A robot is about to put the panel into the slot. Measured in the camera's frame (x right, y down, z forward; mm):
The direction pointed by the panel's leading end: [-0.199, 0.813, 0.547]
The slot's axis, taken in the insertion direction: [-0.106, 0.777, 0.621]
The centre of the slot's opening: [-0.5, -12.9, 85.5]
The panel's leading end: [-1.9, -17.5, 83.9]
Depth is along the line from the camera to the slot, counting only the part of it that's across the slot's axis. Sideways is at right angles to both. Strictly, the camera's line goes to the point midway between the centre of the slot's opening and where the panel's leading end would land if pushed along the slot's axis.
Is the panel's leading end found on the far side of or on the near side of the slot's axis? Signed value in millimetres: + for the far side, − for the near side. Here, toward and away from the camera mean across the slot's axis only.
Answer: 1.6
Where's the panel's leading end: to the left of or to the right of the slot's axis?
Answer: Left
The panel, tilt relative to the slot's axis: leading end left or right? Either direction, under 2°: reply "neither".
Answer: Left
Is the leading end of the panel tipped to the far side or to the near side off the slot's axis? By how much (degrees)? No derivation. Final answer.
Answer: Near side, 5°
